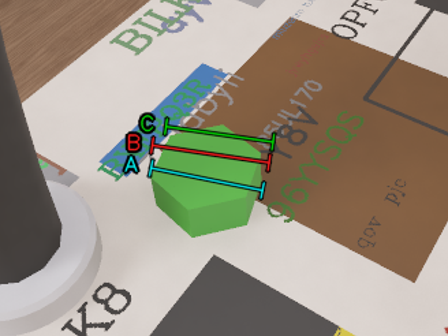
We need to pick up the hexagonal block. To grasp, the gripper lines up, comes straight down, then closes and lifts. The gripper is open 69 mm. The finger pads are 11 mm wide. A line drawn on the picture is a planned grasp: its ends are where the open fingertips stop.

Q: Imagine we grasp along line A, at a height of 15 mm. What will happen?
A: It's held firmly, and lifts cleanly.
